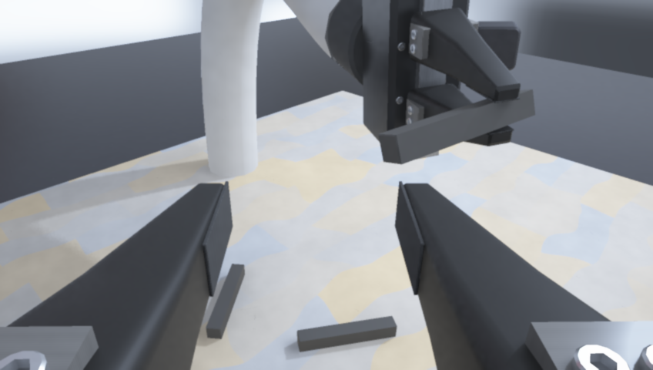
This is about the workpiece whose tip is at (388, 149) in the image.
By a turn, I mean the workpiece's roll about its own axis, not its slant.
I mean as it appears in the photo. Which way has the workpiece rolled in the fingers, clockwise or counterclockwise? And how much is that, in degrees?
Counterclockwise, 18.6°
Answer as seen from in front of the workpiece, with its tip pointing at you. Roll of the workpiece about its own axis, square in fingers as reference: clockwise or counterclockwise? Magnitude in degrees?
Counterclockwise, 18.6°
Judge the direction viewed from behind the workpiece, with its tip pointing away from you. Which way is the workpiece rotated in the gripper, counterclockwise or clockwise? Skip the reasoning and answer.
Clockwise
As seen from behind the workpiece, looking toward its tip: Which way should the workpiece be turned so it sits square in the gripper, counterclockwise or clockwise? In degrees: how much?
Counterclockwise, 18.6°
